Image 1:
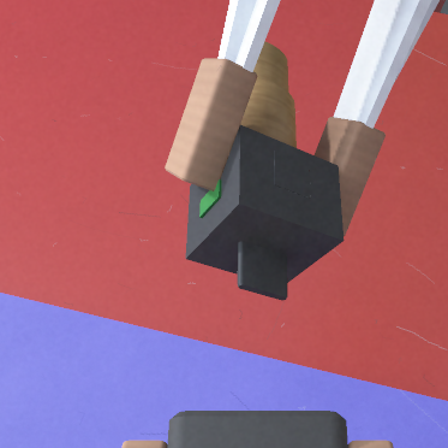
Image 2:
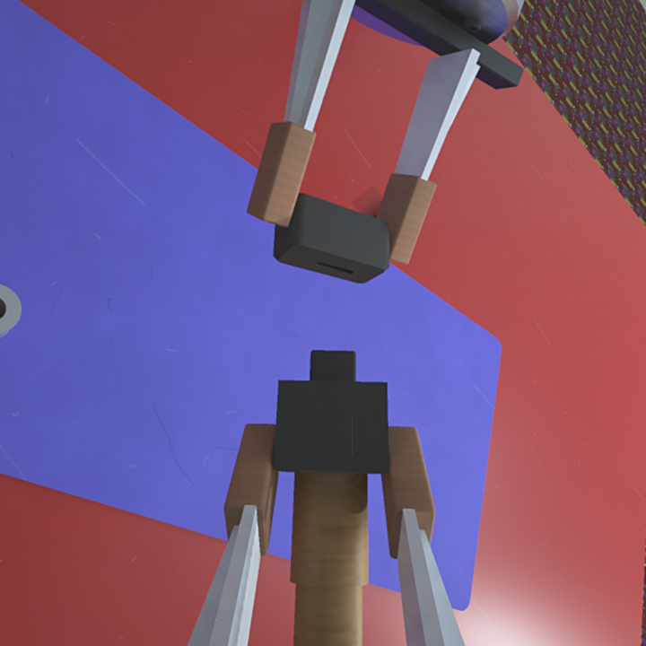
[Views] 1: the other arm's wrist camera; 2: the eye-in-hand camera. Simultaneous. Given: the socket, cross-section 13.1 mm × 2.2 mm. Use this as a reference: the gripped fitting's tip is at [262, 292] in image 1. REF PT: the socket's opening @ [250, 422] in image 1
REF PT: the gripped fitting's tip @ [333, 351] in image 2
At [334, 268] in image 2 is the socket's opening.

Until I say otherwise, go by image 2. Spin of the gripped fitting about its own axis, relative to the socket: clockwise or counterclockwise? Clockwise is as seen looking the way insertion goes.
Counterclockwise

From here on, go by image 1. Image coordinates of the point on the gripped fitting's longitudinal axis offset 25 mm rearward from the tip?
[262, 200]

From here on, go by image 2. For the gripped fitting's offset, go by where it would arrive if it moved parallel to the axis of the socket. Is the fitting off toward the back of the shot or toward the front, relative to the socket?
Toward the front

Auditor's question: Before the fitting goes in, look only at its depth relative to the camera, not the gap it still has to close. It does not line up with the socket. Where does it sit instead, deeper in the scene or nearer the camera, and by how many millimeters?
Nearer the camera, 5.1 mm

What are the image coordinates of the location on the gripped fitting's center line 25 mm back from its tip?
[331, 442]

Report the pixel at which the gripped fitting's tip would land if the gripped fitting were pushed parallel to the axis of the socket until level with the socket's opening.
[334, 261]

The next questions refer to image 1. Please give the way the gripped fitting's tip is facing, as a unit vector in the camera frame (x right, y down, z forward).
[0.00, 0.88, -0.47]

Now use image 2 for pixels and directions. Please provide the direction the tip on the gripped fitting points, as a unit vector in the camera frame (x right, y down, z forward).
[0.02, -0.95, 0.32]

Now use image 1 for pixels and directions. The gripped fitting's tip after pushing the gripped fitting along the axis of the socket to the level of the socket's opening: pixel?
[263, 416]

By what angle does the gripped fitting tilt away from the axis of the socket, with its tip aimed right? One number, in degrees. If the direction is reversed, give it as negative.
0

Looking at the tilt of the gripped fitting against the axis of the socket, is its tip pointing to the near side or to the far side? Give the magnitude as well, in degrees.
0 deg
